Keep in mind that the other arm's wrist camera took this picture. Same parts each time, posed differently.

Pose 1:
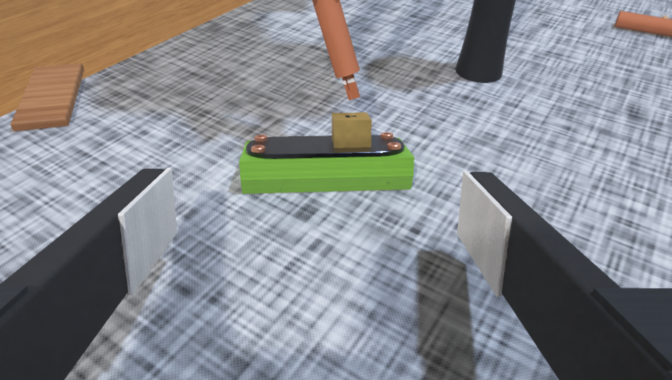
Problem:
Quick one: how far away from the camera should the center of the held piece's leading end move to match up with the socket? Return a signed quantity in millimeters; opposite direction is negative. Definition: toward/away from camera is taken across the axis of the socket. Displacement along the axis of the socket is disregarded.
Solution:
-2.2

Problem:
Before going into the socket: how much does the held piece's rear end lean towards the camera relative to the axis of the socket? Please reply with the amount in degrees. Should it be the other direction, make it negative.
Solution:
+1
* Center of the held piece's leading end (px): (355, 98)
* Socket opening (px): (350, 116)

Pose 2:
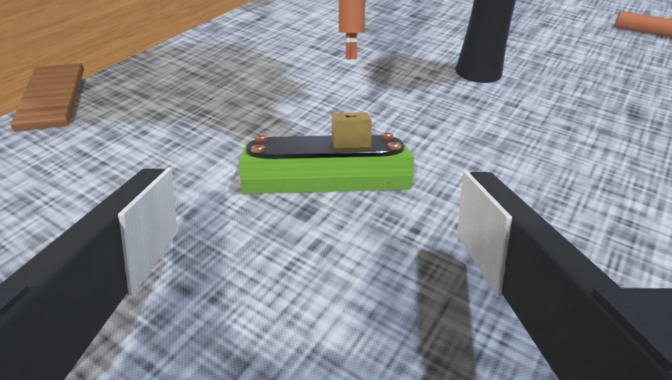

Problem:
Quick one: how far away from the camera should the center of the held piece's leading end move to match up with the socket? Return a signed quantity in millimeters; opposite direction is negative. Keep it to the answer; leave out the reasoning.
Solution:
0.0

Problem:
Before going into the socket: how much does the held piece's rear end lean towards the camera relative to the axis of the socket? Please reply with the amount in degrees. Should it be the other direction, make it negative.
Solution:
0
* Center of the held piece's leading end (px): (351, 59)
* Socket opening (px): (350, 116)

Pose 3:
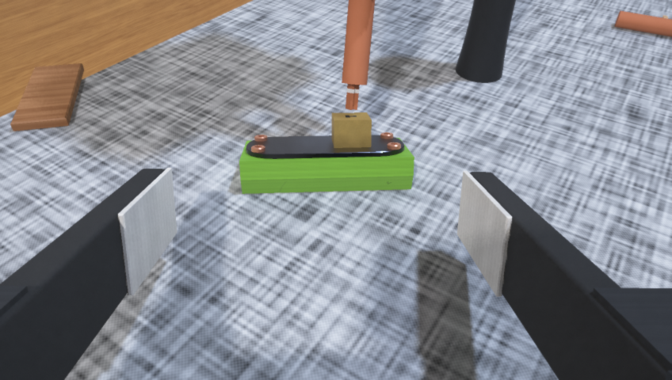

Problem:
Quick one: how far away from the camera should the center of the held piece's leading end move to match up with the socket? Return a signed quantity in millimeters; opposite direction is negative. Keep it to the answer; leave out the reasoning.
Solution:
+1.6

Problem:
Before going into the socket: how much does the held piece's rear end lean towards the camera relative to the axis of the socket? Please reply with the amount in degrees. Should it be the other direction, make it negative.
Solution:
-6
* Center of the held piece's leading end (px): (351, 109)
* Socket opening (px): (350, 116)

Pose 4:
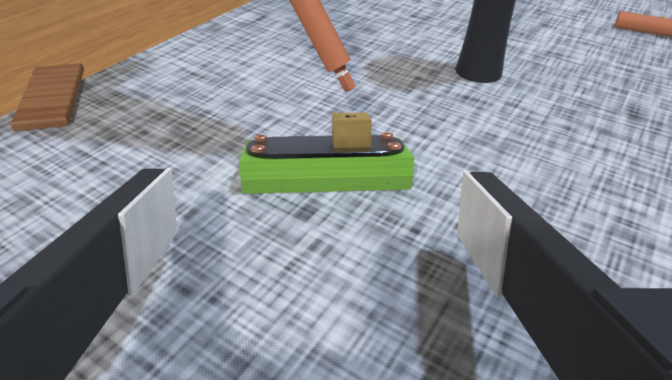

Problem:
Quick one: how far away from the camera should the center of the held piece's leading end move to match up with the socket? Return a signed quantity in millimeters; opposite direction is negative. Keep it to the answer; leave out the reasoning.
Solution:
+3.7
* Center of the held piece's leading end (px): (351, 89)
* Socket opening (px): (350, 116)
